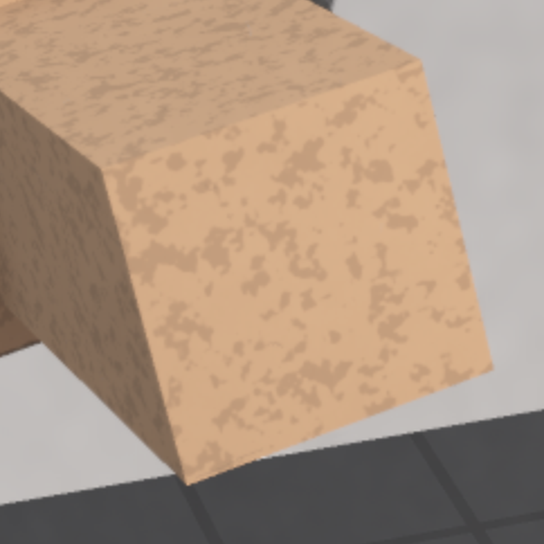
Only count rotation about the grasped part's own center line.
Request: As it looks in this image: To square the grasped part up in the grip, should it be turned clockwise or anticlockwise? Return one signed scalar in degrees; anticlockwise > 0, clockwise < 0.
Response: -15
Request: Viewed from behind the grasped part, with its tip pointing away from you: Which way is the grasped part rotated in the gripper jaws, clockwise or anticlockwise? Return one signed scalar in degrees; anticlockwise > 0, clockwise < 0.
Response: -15
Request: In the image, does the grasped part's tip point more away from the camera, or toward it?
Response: toward
